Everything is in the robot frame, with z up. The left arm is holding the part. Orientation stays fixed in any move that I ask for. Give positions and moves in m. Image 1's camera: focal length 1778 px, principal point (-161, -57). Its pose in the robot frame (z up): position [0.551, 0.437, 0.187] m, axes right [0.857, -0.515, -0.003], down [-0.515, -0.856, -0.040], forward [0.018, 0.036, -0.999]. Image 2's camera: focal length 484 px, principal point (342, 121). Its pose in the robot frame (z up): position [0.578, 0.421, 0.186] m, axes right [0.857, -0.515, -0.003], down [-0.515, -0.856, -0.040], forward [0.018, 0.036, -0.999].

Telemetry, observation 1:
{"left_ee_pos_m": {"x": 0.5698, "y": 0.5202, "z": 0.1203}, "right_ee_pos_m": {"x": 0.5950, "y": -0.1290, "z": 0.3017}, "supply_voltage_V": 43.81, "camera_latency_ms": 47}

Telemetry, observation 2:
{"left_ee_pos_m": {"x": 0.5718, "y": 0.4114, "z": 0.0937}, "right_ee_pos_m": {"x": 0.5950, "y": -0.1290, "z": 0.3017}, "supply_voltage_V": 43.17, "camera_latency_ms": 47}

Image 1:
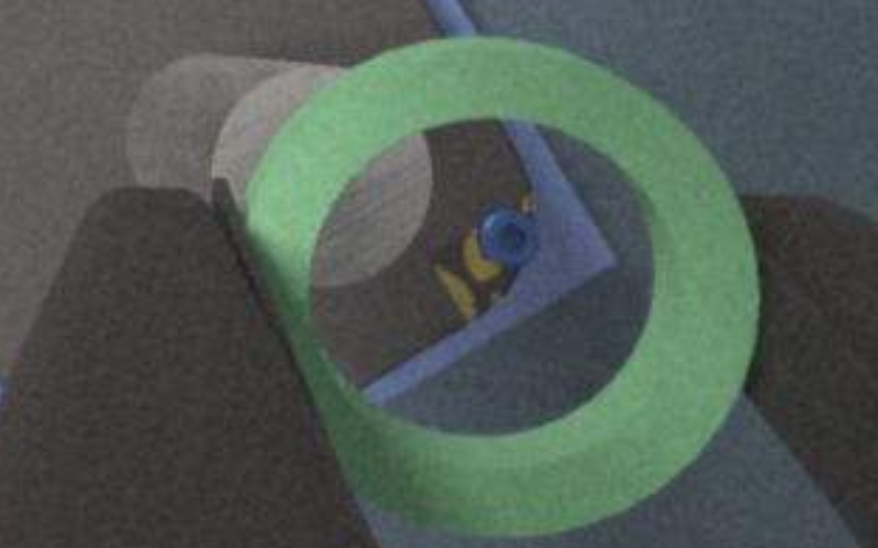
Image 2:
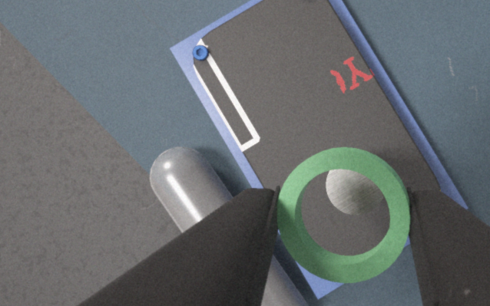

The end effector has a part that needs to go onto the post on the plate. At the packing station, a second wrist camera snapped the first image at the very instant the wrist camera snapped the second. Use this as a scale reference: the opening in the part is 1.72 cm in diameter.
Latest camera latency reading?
47 ms
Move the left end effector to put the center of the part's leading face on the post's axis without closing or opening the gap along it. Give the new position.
{"x": 0.5748, "y": 0.4110, "z": 0.0937}
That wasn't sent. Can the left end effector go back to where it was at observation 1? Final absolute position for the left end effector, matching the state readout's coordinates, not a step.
{"x": 0.5698, "y": 0.5202, "z": 0.1203}
